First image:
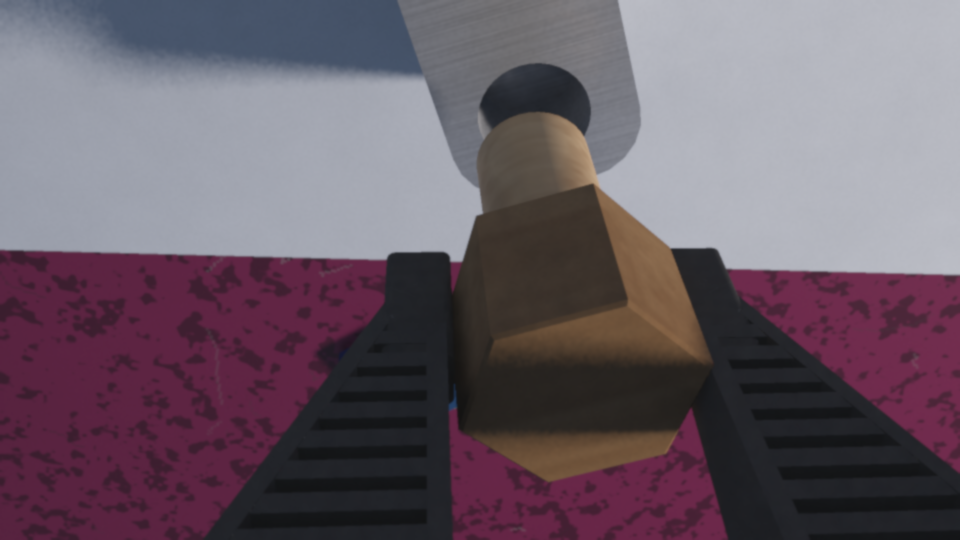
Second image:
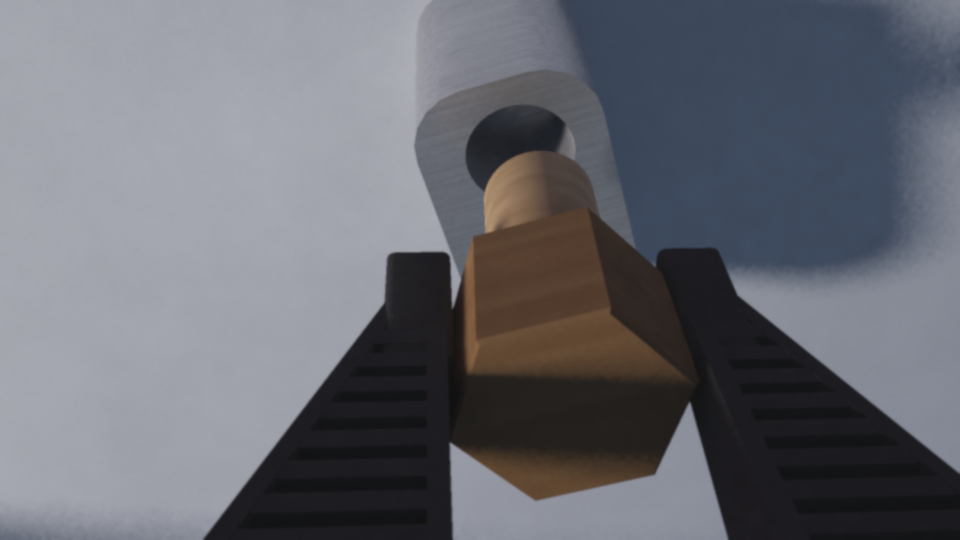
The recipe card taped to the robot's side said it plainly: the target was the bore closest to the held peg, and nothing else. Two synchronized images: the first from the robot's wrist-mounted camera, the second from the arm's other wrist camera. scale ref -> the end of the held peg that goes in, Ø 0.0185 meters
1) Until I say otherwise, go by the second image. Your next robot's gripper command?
Tilt the held peg's rear end 3° away from the camera, pivoting on its leading end. Shift the held peg 1.8 mm left. Then push it straight in.
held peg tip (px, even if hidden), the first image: x=531, y=156
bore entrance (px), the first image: x=534, y=116
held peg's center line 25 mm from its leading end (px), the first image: x=551, y=248
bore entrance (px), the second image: x=520, y=154
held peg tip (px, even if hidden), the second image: x=538, y=196
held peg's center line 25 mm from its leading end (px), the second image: x=550, y=277
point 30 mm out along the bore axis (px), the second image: x=535, y=248
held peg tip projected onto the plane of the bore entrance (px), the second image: x=530, y=154
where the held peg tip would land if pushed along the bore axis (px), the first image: x=524, y=116
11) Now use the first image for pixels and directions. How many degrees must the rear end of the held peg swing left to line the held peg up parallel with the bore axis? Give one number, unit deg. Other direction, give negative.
1
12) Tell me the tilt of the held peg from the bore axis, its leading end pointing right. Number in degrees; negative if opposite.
-1
